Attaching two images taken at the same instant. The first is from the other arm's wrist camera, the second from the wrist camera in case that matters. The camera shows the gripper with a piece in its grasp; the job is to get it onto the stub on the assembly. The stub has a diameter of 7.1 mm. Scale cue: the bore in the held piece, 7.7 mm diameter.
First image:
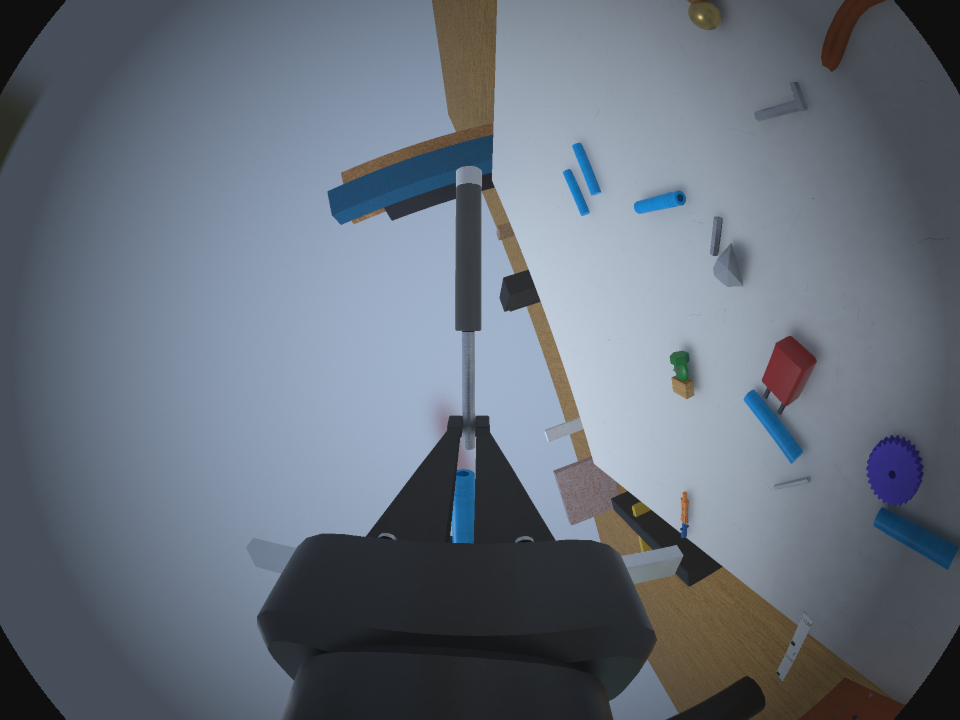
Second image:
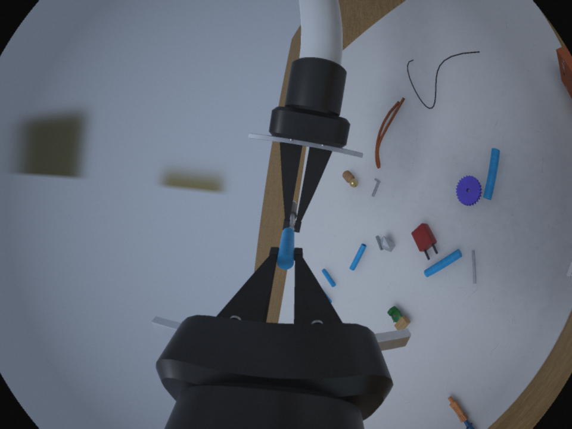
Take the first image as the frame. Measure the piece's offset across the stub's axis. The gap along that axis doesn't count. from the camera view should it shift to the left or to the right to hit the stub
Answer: to the right
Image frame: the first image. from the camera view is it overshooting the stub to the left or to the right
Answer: to the left
